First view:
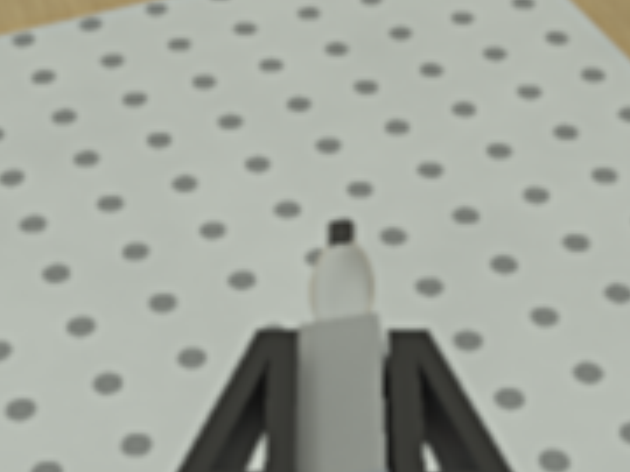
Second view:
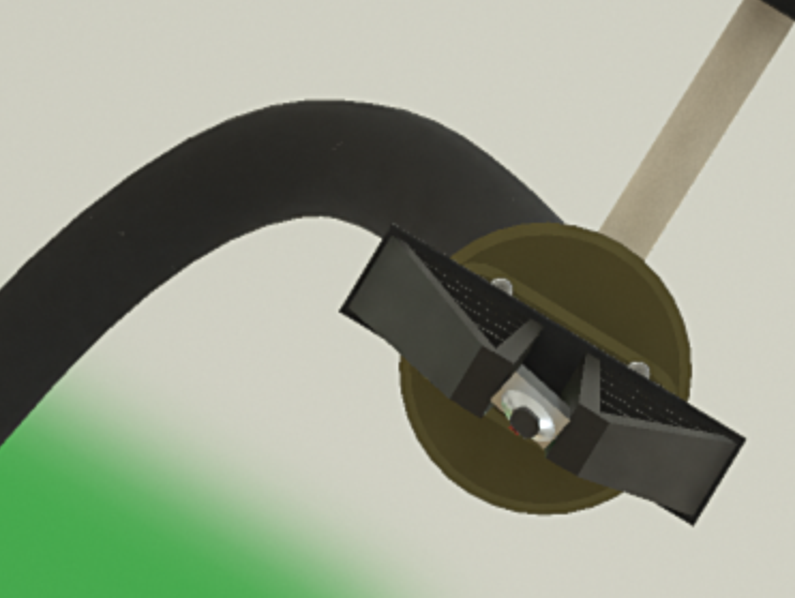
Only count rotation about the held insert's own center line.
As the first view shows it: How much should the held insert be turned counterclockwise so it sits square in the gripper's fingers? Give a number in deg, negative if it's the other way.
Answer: -11
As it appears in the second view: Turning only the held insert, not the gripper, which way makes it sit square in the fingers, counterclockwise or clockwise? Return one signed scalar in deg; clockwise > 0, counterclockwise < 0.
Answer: -11
